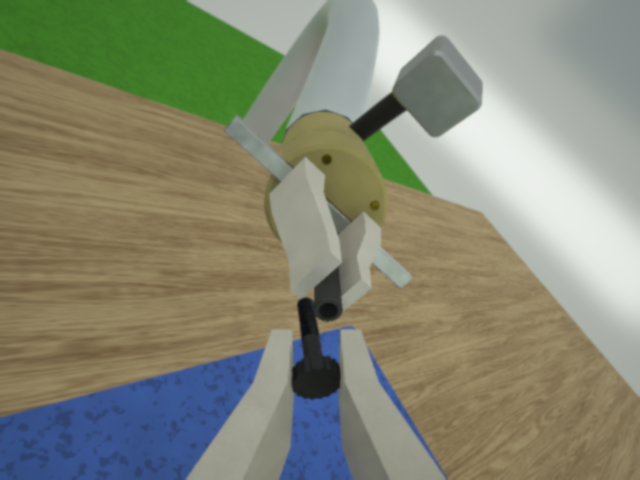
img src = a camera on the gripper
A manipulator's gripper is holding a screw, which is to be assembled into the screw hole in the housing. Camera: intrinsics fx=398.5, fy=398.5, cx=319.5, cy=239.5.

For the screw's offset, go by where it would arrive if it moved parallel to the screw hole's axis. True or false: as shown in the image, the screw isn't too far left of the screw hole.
False
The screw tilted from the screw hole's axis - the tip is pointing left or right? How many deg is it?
7 degrees left
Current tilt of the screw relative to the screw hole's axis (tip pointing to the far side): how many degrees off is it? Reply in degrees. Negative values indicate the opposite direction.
-9
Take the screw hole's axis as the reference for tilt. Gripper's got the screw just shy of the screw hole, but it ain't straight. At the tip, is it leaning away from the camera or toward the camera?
Toward
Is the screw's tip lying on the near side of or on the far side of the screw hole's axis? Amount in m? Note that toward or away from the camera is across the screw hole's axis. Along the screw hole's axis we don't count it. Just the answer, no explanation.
0.0078 m to the near side
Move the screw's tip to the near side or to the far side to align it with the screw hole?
far side
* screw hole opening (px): (328, 310)
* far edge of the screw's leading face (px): (305, 309)
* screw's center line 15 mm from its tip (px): (311, 343)
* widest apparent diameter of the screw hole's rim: 19 px
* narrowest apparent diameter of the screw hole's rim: 16 px
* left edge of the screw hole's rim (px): (318, 310)
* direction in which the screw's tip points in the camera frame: [-0.13, -0.57, 0.81]
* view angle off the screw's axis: 44 degrees
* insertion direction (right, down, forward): [-0.01, -0.44, 0.90]
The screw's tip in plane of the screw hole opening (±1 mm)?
no
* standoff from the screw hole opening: 0.0070 m
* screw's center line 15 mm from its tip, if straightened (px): (303, 337)
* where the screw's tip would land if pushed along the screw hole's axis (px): (305, 289)
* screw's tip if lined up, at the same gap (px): (328, 324)
